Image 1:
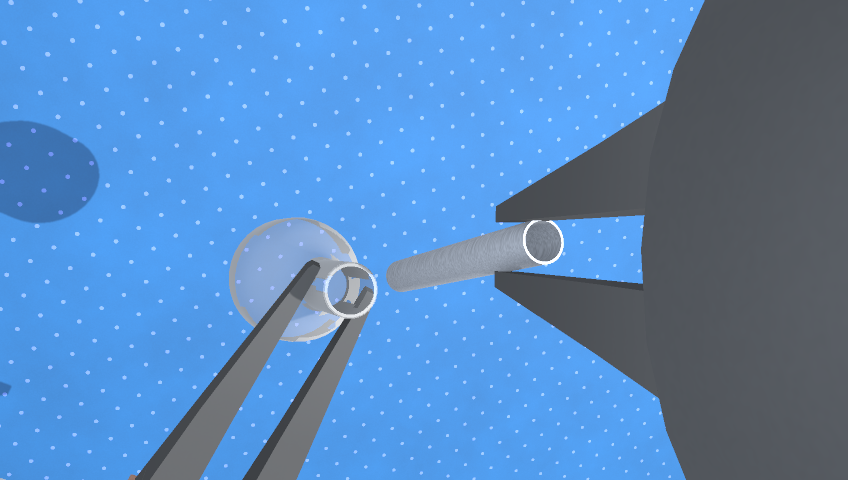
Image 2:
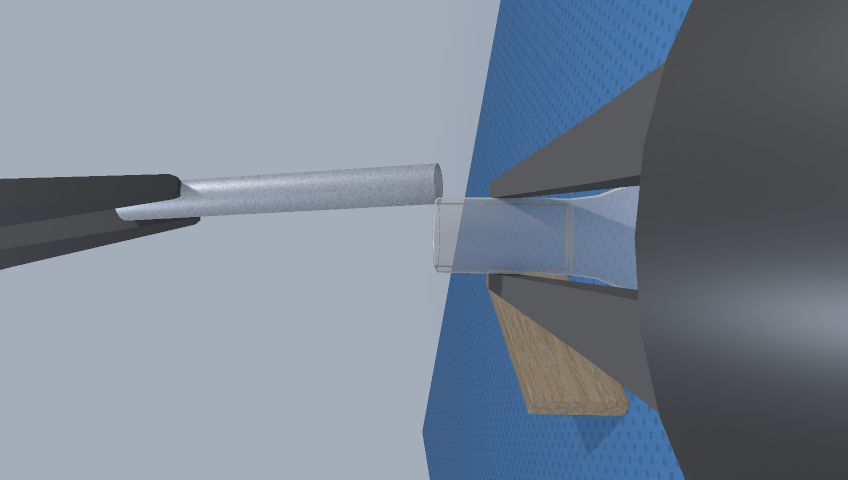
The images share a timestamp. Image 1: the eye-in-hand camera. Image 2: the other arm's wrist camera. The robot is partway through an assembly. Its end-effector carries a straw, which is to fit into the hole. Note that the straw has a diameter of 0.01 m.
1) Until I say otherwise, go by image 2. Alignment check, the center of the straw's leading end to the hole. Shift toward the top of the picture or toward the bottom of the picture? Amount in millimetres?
12.3 mm down
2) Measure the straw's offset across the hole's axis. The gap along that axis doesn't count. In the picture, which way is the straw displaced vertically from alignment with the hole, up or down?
Up
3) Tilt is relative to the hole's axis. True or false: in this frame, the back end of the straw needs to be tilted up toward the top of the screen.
True
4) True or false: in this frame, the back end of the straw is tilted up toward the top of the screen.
False
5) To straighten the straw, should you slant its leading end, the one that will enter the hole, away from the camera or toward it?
away
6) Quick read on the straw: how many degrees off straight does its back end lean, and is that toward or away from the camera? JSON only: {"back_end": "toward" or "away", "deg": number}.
{"back_end": "away", "deg": 7}
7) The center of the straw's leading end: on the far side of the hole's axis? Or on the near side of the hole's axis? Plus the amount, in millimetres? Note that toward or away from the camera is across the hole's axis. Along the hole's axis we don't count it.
11.3 mm to the far side
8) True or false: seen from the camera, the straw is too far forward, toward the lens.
False
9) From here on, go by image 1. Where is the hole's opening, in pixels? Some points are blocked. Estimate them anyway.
(351, 290)
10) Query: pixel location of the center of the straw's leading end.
(401, 276)
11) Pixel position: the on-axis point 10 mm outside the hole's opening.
(360, 292)
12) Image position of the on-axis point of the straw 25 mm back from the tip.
(431, 268)
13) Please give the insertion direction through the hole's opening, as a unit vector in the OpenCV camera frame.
[-0.38, -0.01, 0.92]
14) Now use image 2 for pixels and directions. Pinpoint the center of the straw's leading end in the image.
(438, 183)
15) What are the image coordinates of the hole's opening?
(436, 234)
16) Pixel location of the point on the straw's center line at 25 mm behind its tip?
(342, 189)
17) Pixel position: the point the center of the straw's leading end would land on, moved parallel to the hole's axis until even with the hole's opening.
(441, 183)
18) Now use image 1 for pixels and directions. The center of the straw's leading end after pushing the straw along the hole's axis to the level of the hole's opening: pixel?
(400, 276)
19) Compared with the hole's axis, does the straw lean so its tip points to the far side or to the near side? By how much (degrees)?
1° to the far side
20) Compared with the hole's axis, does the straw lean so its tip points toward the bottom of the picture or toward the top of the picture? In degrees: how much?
7° down
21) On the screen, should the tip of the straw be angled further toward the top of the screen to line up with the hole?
Yes
